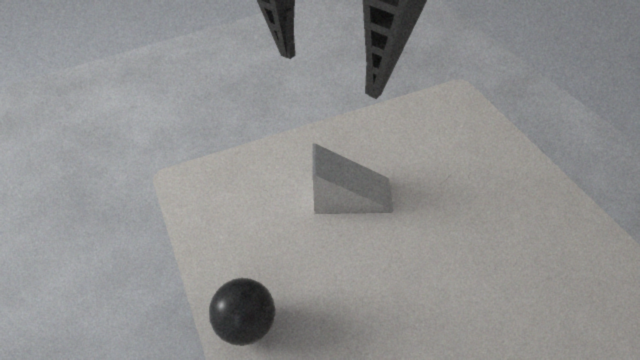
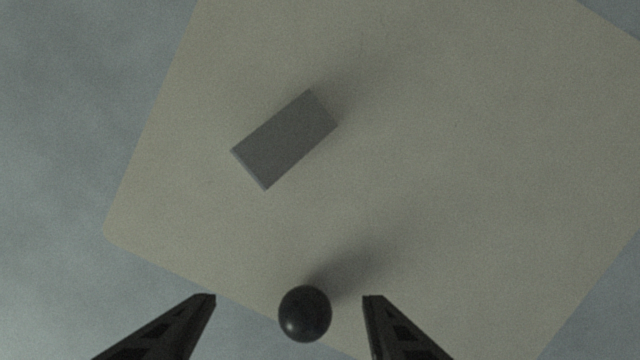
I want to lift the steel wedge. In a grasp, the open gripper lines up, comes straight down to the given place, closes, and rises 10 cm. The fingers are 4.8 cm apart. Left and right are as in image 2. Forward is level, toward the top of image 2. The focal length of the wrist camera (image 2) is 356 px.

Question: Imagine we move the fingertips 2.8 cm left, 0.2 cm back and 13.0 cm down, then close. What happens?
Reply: The fingers miss it, and close on air.

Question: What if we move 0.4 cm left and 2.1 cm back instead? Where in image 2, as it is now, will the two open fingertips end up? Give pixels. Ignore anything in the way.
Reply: (209, 354) and (349, 355)

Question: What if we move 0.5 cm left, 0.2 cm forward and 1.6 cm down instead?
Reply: (215, 270) and (343, 272)

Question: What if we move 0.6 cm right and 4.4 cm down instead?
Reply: (257, 245) and (364, 246)

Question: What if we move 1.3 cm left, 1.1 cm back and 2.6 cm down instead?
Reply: (204, 287) and (321, 288)

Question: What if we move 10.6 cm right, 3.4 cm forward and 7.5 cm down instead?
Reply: (461, 159) and (555, 160)

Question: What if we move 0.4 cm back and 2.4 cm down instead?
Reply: (234, 274) and (354, 275)

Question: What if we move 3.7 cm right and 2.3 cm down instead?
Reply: (328, 267) and (450, 268)

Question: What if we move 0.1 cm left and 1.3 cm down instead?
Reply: (222, 280) and (354, 281)
